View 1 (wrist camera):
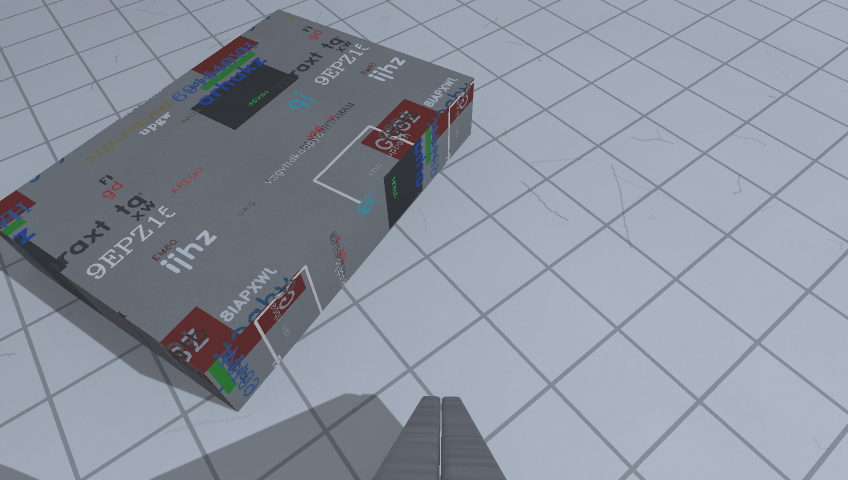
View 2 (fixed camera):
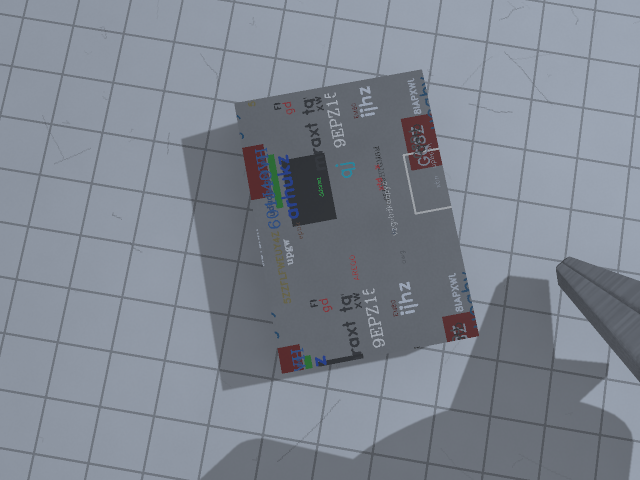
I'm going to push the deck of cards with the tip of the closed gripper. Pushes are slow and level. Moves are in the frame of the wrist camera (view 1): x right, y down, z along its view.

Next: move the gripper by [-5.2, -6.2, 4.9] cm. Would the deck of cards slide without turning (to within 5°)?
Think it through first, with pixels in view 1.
The push goes from [440, 425] to [247, 137].
In view 1, it goes mostly up.
The center of mass is at [262, 168].
The push's line passes through the center of mass.
Pushing up, through the center of mass, slides it with almost no turn.
Answer: Yes.

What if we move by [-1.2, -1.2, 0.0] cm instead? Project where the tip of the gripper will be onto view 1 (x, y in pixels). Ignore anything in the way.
[373, 361]

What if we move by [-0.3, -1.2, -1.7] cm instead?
[421, 383]
